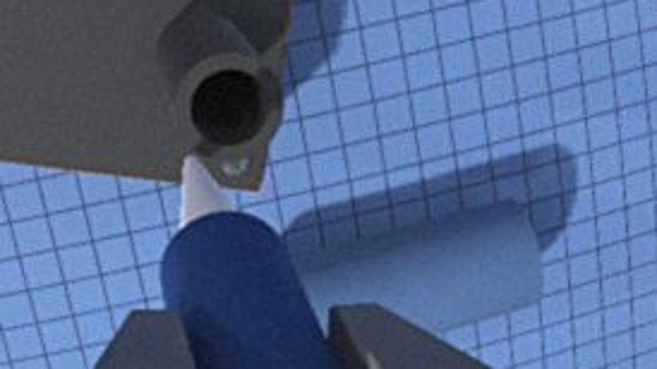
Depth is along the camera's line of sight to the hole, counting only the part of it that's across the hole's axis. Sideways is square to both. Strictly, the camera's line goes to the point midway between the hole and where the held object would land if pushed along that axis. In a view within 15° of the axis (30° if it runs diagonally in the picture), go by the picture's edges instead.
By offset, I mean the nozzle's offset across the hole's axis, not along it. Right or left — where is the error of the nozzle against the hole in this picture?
Left
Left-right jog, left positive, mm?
-8.2 mm
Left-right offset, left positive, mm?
8.2 mm
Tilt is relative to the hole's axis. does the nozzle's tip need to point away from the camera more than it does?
yes
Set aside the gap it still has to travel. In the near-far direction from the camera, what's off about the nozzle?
It's too far from the camera.
